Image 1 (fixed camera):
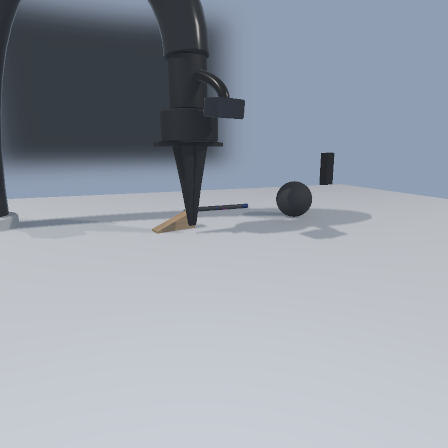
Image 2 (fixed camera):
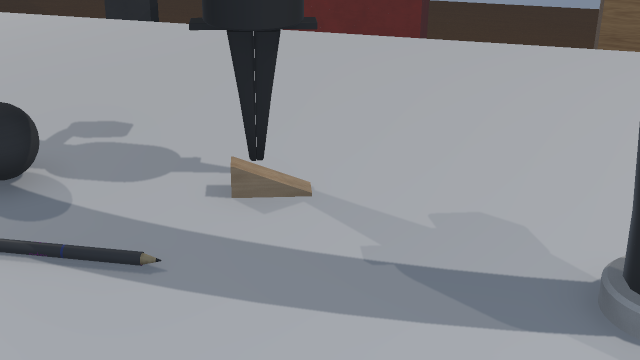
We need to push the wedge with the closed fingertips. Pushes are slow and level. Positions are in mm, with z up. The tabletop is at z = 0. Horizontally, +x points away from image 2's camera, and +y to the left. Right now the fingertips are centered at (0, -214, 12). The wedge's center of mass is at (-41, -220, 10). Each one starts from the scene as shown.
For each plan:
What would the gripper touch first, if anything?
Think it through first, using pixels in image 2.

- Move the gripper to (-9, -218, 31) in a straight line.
Path of the gripper's tip: (256, 159) to (260, 144)
Height above the table: 12 mm to 31 mm
Nothing is in the way.
Answer: Nothing

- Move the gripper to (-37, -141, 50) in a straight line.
Path of the gripper's tip: (256, 159) to (162, 132)
Height above the table: 12 mm to 50 mm
Nothing is in the way.
Answer: Nothing

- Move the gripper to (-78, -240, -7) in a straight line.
Path of the gripper's tip: (256, 159) to (282, 219)
Height above the table: 12 mm to -7 mm
After 28 mm, a finger hits the wedge at (257, 164).
Answer: The wedge

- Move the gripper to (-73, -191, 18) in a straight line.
Path of the gripper's tip: (256, 159) to (221, 187)
Height above the table: 12 mm to 18 mm
After 28 mm, a finger hits the wedge at (236, 157).
Answer: The wedge

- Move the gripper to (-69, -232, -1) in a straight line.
Path of the gripper's tip: (256, 159) to (273, 207)
Height above the table: 12 mm to -1 mm
After 28 mm, a finger hits the wedge at (255, 164).
Answer: The wedge
